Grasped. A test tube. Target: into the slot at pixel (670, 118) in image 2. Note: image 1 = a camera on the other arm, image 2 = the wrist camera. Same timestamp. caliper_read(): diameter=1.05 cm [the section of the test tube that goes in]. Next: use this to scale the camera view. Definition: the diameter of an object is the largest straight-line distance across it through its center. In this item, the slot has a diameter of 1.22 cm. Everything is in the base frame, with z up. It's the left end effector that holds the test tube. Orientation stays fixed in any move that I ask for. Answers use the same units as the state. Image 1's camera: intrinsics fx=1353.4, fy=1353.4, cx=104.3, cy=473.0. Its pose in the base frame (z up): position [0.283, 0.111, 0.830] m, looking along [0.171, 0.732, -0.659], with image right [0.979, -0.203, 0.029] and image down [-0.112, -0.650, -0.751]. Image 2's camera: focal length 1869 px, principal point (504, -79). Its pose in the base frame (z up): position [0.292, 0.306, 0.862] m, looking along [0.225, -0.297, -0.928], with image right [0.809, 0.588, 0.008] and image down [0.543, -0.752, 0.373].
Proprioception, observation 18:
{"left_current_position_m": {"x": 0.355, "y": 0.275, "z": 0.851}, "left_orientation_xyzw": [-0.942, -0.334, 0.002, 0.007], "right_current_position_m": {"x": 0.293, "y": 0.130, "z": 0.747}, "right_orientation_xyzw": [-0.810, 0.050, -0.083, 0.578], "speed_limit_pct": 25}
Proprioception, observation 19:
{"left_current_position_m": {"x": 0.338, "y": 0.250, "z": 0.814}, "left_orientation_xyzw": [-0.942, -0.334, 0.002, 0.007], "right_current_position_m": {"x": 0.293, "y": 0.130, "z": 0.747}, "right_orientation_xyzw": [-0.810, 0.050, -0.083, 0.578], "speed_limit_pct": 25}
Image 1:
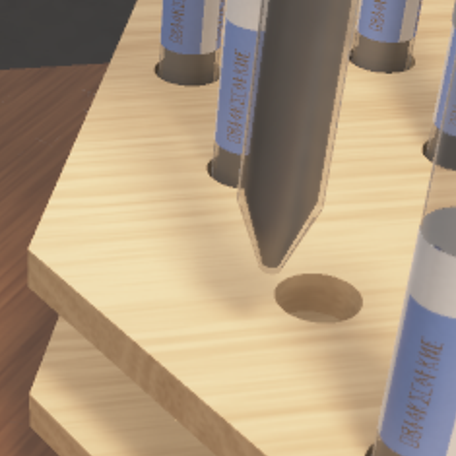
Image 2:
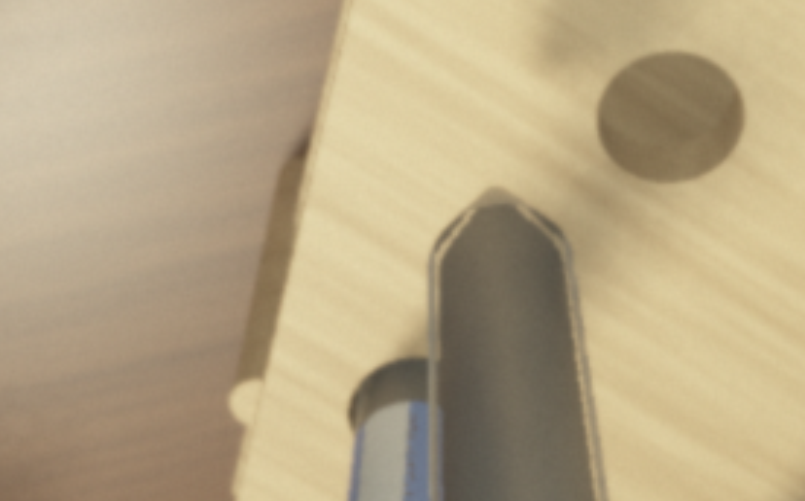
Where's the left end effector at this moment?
{"x": 0.338, "y": 0.250, "z": 0.814}
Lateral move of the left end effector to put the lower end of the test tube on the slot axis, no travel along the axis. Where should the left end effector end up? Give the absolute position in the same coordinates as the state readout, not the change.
{"x": 0.349, "y": 0.259, "z": 0.814}
